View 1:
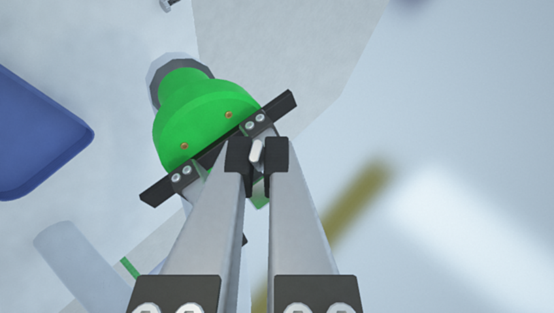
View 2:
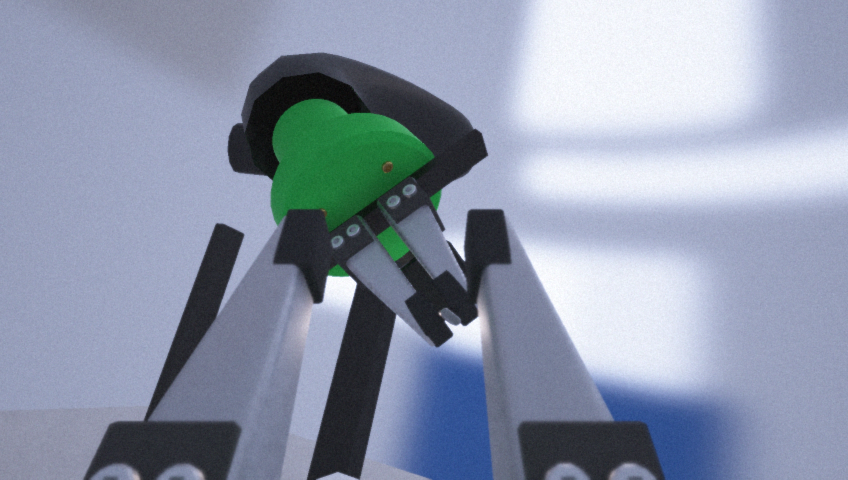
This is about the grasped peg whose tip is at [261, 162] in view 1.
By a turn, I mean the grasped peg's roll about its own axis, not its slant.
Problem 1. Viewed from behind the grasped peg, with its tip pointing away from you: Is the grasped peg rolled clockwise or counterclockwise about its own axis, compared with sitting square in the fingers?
Clockwise

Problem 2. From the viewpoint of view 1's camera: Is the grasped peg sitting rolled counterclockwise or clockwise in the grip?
Clockwise

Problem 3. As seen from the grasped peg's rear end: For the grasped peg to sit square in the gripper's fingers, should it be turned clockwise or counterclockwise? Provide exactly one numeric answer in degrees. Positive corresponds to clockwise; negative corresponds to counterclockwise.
-15

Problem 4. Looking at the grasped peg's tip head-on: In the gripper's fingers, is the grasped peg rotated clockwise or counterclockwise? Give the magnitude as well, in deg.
Counterclockwise, 15°
